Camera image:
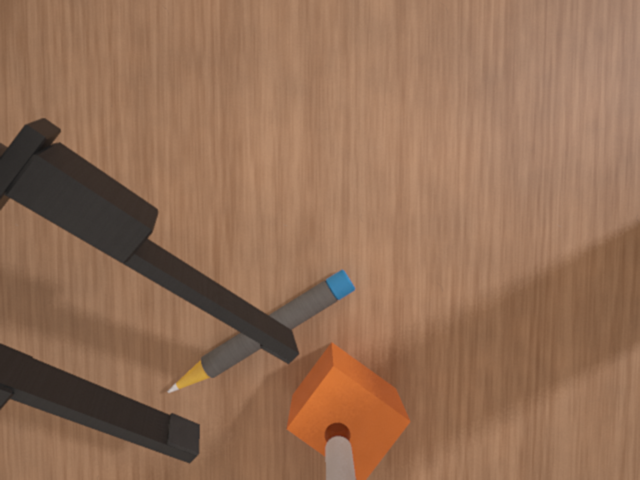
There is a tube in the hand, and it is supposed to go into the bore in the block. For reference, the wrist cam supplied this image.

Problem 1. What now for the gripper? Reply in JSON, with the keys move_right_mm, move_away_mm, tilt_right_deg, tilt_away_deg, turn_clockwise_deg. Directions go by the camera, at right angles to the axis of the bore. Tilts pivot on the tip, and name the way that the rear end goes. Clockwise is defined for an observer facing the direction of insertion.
{"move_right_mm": 0.0, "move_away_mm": -0.1, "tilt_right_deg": 0, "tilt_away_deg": 0, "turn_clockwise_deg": 0}
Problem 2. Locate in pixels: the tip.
(338, 449)
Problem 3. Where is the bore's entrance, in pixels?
(337, 435)
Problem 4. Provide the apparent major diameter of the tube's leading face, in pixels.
26 px
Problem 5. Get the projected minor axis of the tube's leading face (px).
25 px
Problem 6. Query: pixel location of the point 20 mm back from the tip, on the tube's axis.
(340, 476)
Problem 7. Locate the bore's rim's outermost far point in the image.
(338, 447)
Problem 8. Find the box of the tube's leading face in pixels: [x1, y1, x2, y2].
[325, 436, 351, 461]
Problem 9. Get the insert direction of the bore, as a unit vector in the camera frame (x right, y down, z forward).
[0.02, -0.05, 1.00]
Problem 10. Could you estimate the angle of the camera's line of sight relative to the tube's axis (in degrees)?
31°
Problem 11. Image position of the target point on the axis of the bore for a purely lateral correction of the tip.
(338, 448)
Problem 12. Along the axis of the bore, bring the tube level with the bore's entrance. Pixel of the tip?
(337, 435)
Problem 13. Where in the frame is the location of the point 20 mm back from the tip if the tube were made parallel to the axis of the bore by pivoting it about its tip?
(340, 476)
